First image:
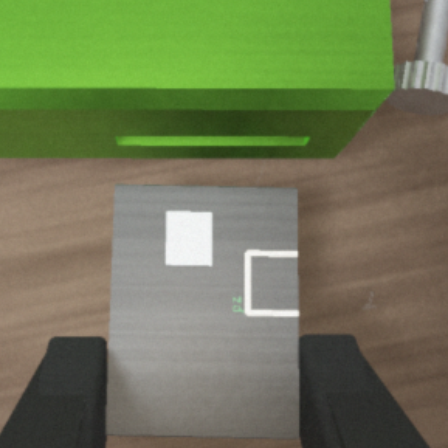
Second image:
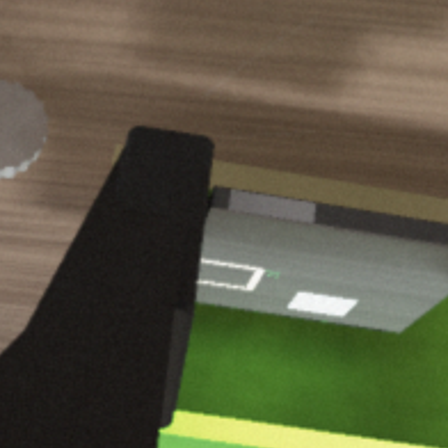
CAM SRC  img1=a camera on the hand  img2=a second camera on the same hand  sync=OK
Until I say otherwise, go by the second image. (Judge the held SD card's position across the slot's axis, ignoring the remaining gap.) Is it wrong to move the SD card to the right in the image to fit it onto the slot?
Yes
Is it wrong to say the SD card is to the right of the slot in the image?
No
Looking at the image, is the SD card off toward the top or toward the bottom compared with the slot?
It's off toward the bottom of the image.
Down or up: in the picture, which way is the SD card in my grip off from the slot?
down
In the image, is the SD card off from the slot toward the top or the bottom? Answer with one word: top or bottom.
bottom
